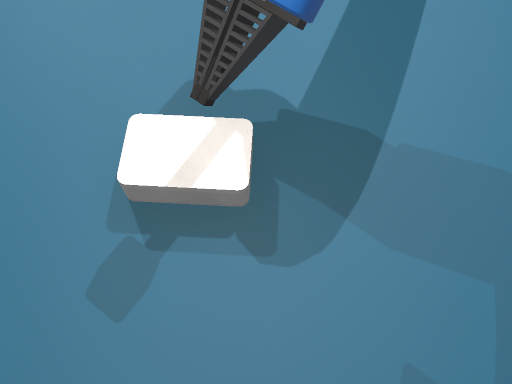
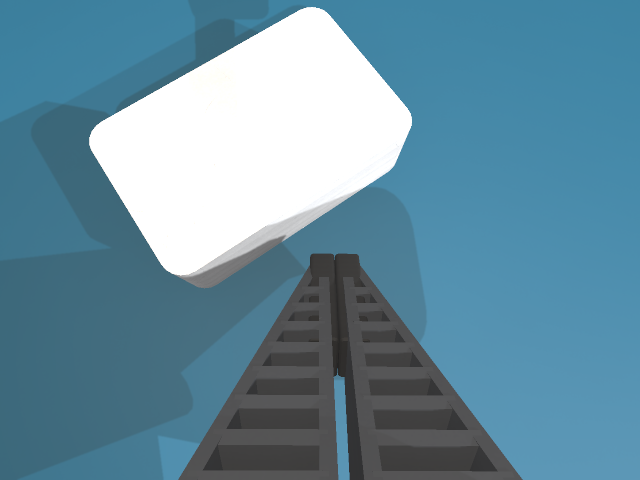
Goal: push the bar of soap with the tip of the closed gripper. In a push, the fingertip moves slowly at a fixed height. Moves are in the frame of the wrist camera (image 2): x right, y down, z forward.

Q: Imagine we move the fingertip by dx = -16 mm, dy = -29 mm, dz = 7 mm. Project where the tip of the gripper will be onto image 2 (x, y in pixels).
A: (283, 183)

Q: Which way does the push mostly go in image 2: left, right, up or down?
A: up

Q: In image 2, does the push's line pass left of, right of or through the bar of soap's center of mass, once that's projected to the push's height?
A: Through it

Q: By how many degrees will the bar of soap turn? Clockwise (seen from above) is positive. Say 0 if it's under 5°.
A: 0

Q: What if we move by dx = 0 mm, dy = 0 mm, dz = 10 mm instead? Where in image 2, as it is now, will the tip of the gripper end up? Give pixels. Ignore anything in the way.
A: (332, 268)

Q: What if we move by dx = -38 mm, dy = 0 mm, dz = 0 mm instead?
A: (211, 271)

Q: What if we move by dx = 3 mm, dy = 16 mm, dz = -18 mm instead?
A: (346, 334)

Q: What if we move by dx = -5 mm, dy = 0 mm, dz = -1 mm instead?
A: (318, 271)

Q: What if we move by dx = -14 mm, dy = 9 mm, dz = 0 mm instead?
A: (290, 300)

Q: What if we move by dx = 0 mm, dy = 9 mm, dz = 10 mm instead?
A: (332, 295)
